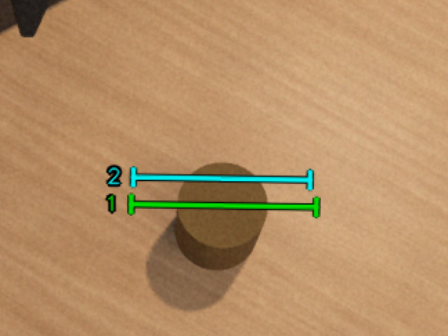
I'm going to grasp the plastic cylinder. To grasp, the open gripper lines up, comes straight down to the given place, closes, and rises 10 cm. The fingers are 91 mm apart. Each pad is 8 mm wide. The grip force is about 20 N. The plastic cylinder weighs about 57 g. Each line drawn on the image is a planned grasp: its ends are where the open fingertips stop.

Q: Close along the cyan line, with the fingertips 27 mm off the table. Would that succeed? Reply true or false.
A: false
